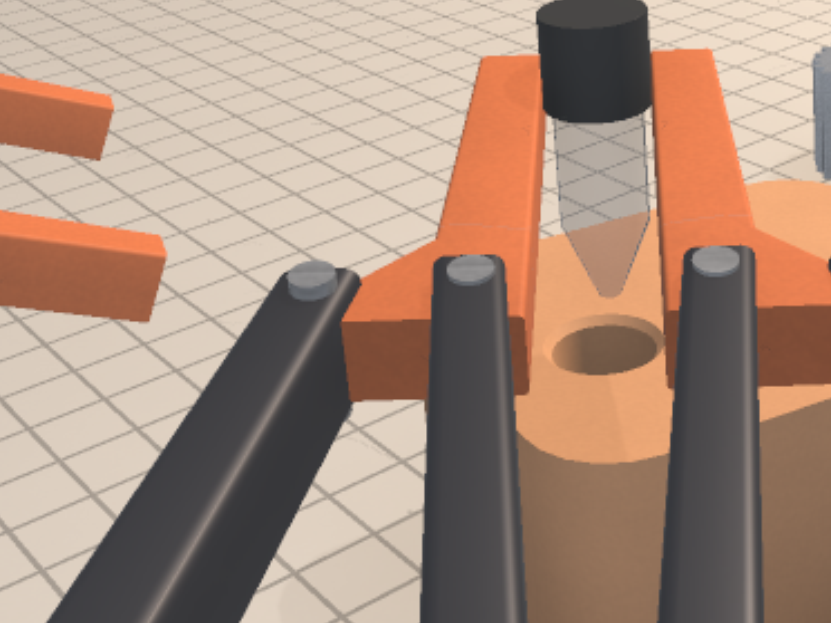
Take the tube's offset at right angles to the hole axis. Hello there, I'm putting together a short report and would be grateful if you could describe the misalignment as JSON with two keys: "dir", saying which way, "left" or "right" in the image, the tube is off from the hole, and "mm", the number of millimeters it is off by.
{"dir": "right", "mm": 1}
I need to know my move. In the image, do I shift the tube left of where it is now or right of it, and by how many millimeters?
Left of it, 1 mm
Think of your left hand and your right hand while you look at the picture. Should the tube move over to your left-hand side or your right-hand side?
It should move over to the left-hand side.
